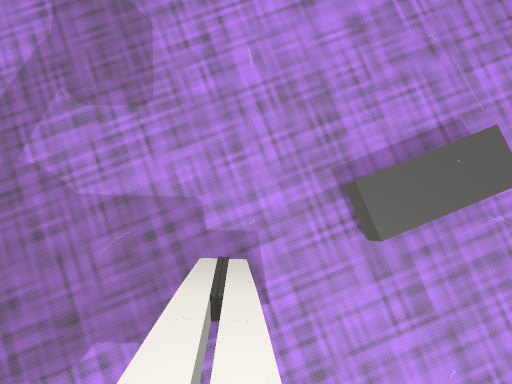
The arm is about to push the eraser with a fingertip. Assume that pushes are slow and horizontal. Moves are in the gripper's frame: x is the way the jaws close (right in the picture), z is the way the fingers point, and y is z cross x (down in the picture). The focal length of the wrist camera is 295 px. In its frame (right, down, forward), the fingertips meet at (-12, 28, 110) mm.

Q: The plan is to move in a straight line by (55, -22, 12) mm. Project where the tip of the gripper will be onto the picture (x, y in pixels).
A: (368, 204)

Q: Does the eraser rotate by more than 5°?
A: No.

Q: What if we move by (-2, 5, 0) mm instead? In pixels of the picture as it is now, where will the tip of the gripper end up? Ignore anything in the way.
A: (219, 279)
